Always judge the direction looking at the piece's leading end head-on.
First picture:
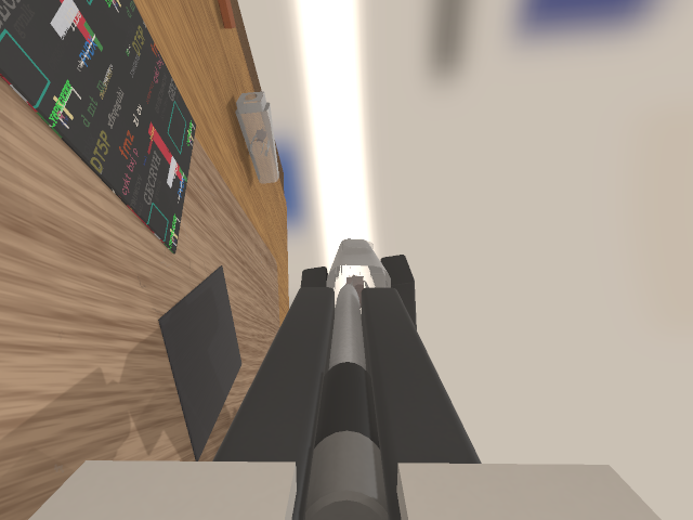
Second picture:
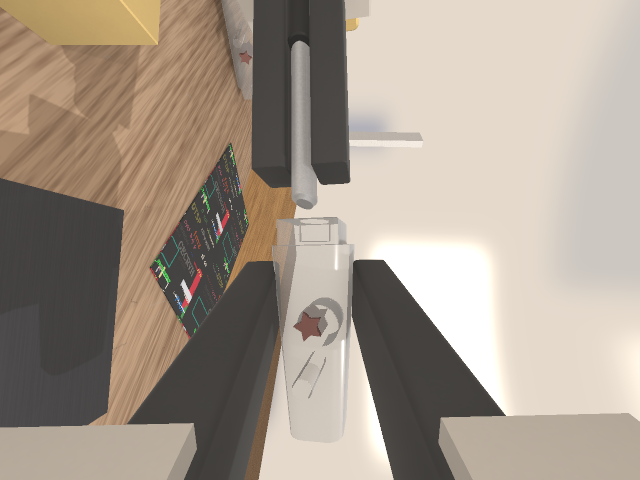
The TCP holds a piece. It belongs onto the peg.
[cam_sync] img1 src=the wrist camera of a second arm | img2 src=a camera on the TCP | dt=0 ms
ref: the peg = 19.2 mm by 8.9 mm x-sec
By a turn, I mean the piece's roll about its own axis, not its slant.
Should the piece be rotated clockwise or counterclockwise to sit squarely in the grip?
Counterclockwise

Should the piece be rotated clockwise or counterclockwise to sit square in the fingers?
Counterclockwise
